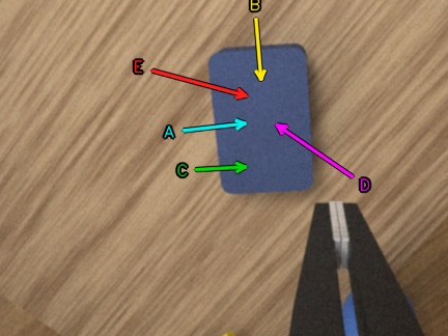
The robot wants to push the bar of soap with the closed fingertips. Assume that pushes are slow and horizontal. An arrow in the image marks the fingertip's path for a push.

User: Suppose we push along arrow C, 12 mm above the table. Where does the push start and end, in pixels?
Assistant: From (196, 169) to (245, 166)

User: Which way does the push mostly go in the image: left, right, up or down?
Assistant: right

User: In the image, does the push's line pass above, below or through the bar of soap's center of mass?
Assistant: Below it

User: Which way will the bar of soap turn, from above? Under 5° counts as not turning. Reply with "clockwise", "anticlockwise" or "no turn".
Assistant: anticlockwise
